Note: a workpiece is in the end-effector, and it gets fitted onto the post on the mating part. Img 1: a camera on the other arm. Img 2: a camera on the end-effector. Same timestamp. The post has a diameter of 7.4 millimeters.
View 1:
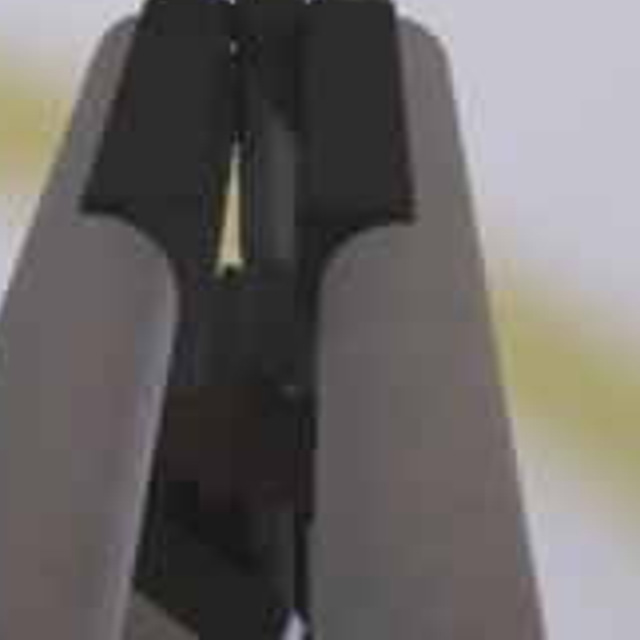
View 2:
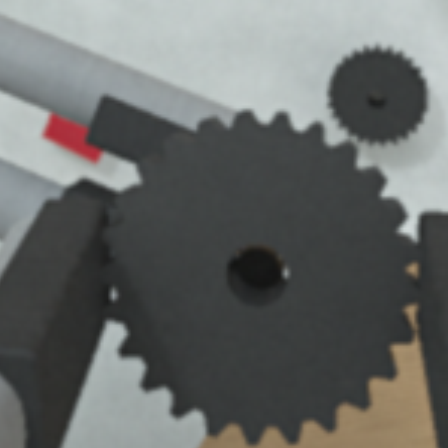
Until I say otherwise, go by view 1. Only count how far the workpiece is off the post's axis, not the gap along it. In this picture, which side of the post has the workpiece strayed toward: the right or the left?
It has strayed toward the right.

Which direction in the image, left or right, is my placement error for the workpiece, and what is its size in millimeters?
Right, 2.2 mm

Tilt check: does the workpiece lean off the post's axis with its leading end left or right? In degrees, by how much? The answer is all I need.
0 degrees
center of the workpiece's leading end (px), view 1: [298, 370]
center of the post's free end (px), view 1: [277, 359]
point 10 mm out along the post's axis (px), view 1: [279, 443]
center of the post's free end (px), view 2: [257, 274]
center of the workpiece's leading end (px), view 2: [261, 259]
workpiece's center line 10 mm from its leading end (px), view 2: [257, 273]
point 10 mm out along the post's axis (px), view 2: [252, 288]
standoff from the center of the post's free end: 1.1 mm
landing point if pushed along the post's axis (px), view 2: [262, 258]
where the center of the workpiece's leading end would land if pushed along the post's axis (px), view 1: [298, 361]
